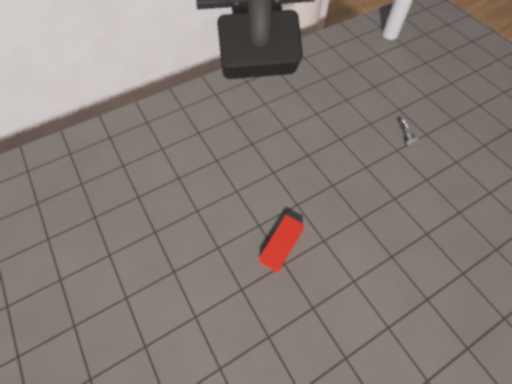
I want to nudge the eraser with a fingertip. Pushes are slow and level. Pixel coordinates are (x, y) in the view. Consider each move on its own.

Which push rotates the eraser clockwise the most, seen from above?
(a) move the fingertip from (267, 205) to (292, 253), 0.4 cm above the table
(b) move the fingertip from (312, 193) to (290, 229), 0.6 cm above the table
(a)

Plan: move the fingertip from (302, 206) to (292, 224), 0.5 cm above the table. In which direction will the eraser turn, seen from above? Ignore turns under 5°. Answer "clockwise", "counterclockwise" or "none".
none

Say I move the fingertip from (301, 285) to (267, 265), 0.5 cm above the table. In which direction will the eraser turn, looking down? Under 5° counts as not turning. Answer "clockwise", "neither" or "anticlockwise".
clockwise

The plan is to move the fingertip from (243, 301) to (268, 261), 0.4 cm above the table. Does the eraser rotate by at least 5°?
No

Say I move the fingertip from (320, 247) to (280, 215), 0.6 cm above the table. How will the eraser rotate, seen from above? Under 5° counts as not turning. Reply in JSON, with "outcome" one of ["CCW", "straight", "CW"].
{"outcome": "CCW"}

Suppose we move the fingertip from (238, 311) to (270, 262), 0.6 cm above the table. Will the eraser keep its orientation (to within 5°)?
Yes.

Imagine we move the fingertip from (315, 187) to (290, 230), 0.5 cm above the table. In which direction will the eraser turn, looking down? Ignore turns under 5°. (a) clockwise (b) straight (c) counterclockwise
b

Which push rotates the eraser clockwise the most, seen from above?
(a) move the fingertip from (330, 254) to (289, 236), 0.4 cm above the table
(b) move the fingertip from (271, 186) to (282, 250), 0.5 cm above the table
(b)

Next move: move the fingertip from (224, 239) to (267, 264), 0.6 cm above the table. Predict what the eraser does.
It slides, and turns counterclockwise by about 25° (seen from above).

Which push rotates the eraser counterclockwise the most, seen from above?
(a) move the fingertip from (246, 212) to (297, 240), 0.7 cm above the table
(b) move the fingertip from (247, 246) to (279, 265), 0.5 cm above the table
(b)
